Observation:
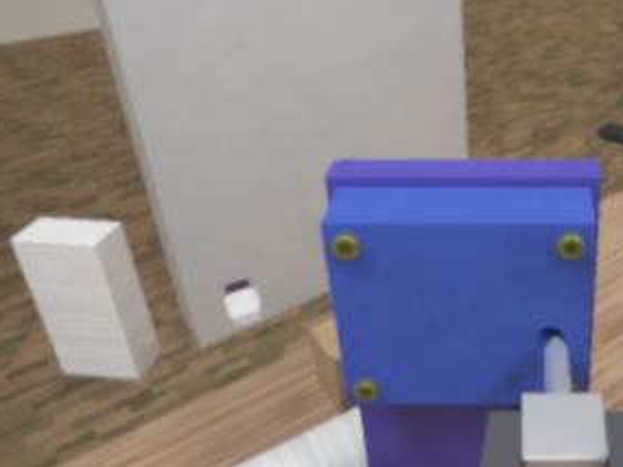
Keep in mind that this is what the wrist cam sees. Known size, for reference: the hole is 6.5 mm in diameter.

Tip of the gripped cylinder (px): (555, 340)

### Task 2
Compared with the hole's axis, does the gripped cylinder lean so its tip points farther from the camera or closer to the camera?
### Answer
Closer

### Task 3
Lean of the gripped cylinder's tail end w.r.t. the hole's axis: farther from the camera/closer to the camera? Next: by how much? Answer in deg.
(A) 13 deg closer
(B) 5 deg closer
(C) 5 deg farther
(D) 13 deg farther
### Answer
C
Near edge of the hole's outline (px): (549, 327)
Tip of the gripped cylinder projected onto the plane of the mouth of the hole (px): (555, 335)

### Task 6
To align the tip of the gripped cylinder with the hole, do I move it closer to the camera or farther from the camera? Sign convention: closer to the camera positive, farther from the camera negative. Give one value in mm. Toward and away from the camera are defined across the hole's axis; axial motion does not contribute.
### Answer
-0.5
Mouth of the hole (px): (550, 337)
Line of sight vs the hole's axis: 43 deg
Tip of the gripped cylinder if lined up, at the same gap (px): (550, 342)
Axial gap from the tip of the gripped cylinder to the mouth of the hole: 1.7 mm
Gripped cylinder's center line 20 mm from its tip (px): (559, 414)
